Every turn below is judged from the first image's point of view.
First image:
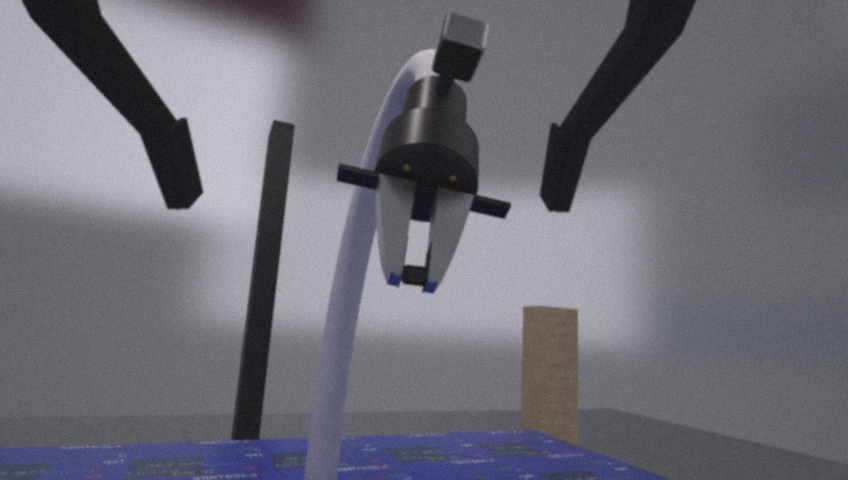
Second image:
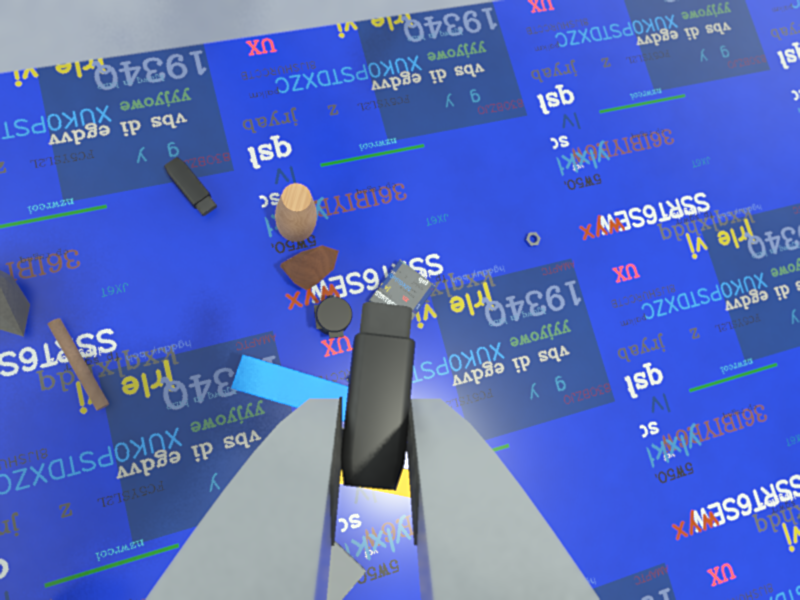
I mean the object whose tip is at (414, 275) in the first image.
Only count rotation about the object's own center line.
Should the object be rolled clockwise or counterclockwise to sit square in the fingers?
Clockwise
